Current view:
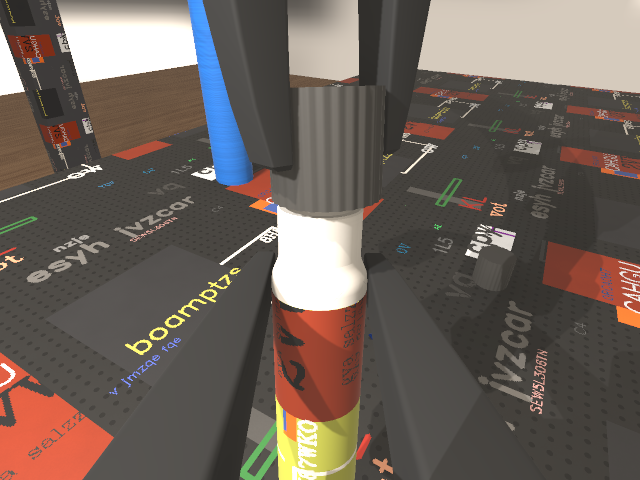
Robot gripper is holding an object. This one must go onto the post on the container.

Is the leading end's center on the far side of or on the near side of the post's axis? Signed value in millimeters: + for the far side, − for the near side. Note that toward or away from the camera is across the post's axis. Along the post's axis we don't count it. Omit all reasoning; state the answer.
-2.3
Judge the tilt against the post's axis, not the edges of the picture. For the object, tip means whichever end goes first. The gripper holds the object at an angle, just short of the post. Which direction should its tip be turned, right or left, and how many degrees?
Left, 2 degrees
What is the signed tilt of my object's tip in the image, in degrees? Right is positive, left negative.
2°
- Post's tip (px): (320, 205)
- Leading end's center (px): (326, 196)
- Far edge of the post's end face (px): (320, 195)
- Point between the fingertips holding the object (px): (330, 159)
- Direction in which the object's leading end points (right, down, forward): [0.02, 0.93, 0.37]
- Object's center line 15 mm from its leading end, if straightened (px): (327, 138)
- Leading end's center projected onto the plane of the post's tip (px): (326, 208)
